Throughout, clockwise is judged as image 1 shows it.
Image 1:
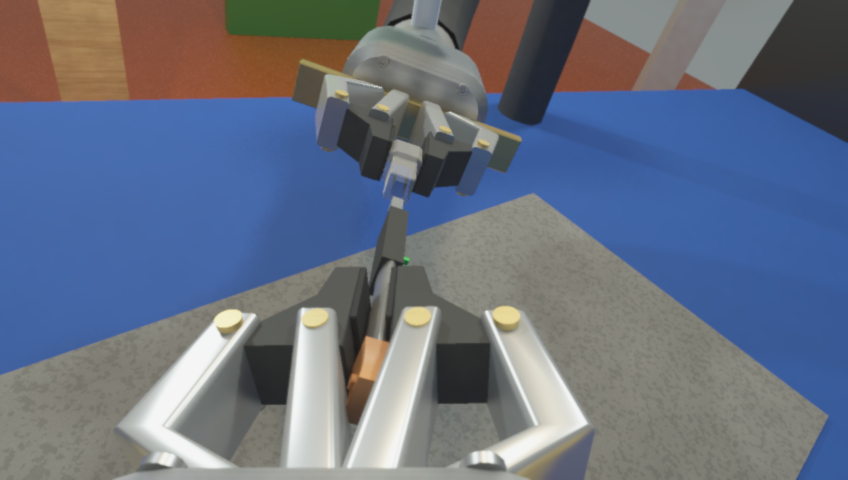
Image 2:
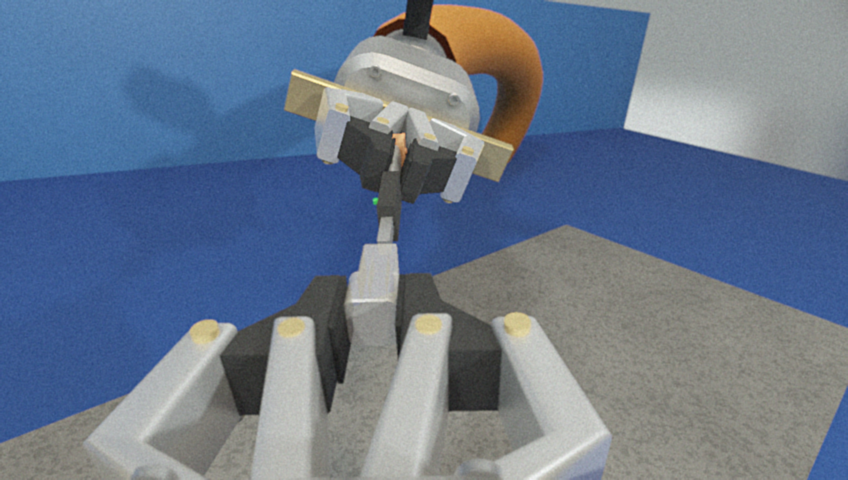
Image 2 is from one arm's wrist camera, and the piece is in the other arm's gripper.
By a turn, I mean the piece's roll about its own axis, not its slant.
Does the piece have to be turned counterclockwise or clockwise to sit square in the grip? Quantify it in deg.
Counterclockwise, 22°
